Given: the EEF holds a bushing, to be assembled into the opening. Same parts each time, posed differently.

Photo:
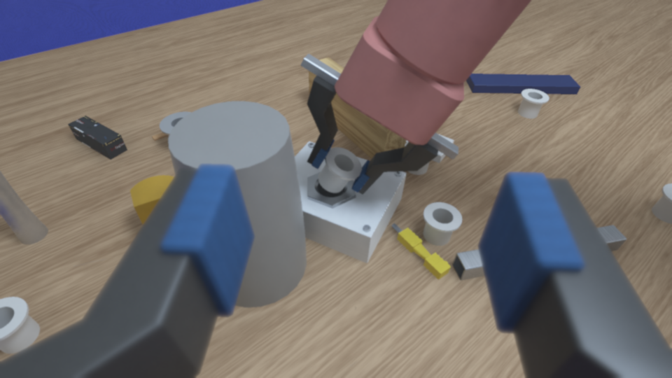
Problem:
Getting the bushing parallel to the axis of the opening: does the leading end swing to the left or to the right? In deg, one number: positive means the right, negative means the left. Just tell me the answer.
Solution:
24
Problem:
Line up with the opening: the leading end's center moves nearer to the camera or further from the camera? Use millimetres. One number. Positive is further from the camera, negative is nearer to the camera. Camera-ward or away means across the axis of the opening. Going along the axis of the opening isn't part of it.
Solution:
0.0
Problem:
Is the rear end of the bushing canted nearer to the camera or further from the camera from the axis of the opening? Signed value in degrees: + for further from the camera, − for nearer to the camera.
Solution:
-7
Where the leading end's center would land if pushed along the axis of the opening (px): (331, 185)

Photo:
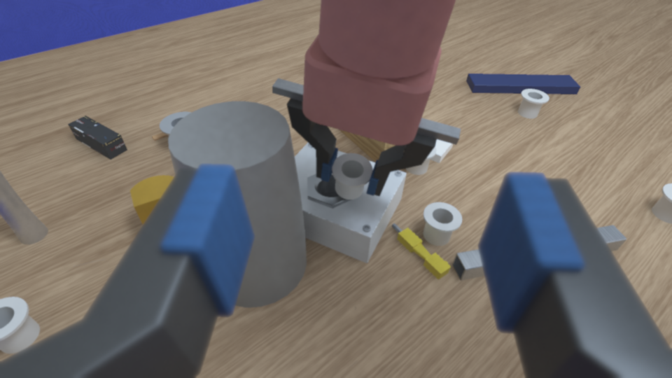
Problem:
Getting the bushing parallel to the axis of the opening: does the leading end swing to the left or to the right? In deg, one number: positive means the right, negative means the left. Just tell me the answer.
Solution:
3
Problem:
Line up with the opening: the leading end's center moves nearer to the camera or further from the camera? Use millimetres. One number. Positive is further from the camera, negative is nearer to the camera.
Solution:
7.0
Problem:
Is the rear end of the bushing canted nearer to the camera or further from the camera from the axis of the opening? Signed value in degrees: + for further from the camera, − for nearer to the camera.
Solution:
-12
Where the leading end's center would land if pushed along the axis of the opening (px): (348, 192)

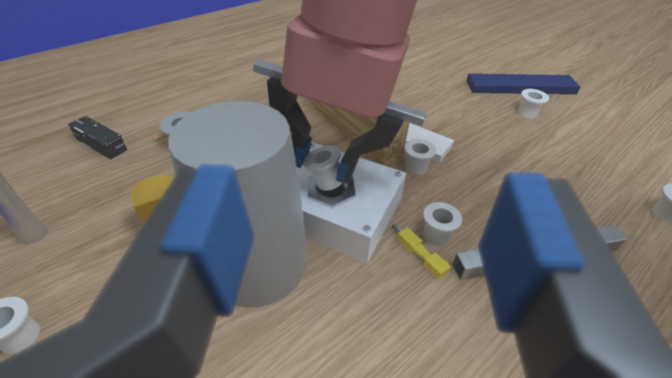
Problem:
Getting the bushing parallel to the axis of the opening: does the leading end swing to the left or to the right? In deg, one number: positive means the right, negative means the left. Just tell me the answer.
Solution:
-19
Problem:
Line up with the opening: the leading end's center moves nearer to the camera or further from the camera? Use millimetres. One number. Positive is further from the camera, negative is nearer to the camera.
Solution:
0.0
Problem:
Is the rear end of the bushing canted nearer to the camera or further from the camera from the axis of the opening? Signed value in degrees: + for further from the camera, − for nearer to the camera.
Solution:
6
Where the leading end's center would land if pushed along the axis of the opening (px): (331, 185)

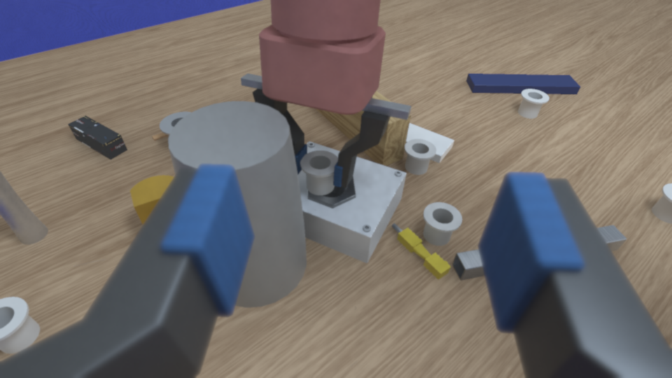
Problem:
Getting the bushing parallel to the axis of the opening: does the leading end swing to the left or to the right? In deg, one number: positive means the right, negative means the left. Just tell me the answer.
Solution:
0
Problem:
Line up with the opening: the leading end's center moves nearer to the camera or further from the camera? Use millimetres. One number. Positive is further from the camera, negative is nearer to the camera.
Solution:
1.0
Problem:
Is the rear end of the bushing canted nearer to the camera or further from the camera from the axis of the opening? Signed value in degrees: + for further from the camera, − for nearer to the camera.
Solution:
1
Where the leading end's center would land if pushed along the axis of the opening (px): (320, 186)

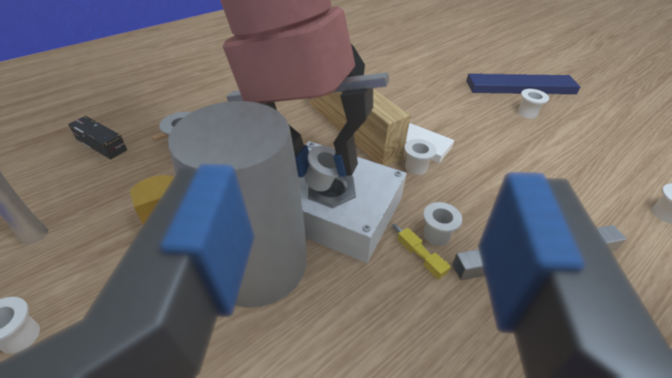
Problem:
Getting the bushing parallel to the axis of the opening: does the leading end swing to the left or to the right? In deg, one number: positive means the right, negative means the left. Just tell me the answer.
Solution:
18
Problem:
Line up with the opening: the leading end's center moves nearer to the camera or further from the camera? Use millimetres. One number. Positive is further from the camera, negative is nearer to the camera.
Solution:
-0.8
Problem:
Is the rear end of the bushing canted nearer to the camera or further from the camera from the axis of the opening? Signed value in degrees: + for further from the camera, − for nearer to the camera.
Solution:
-6
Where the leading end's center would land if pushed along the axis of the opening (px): (317, 184)
